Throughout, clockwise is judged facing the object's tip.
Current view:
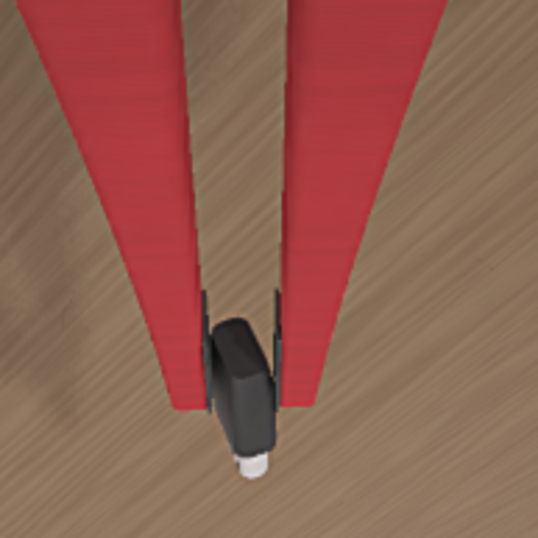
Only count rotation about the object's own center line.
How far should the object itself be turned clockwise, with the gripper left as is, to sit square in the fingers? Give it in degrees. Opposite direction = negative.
-19
